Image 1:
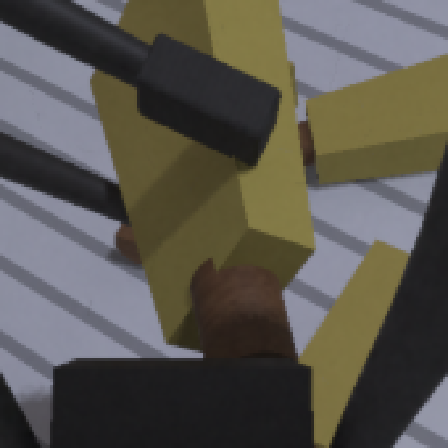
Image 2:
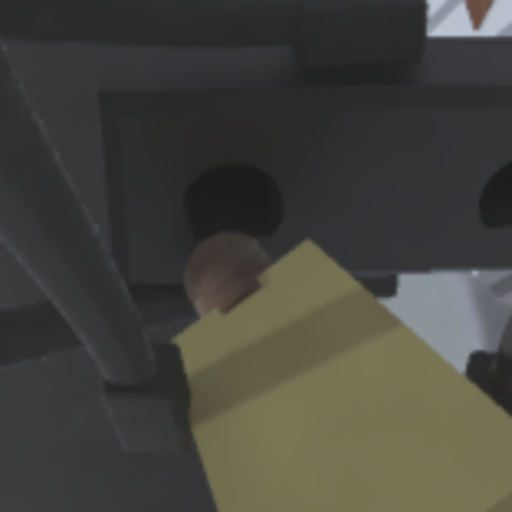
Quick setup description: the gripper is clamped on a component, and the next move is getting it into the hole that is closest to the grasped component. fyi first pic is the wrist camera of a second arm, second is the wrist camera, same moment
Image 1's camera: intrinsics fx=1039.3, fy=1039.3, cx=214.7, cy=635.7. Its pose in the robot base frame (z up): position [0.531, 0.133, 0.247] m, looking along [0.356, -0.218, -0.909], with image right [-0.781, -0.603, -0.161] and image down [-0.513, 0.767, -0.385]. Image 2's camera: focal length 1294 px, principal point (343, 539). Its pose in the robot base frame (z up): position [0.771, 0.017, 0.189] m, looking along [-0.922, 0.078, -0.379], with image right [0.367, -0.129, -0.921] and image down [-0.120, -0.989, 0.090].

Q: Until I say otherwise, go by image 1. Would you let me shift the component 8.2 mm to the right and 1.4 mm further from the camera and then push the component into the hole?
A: Not yet. That move goes the wrong way. Tilt the component's rear end 9 degrees to the right and 12 degrees nearer to the camera, pivoting on its leading end. Roll it 31 degrees clockwise, as seen from its rear end. Shift the component 8.2 mm to the left and 1.4 mm further from the camera. Then push it straight in.
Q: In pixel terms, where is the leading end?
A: (256, 382)
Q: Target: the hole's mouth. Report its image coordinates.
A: (196, 411)
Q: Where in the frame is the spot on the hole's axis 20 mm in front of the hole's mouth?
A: (197, 281)
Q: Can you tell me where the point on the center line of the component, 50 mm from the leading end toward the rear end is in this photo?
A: (200, 127)
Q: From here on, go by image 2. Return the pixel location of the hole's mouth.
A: (233, 209)
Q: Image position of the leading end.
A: (225, 272)
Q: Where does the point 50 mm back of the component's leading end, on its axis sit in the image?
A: (348, 459)
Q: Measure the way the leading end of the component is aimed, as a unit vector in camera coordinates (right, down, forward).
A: [-0.36, -0.59, 0.73]
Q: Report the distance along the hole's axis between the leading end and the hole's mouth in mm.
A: 3.7 mm
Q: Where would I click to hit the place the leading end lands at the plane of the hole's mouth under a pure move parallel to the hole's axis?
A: (223, 257)
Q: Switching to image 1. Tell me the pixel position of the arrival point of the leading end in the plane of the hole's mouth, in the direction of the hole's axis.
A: (256, 407)
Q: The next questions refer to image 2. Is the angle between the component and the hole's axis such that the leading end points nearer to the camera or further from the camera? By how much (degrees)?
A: further, 8 degrees
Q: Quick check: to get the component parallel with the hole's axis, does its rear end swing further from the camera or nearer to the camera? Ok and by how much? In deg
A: further, 8 degrees
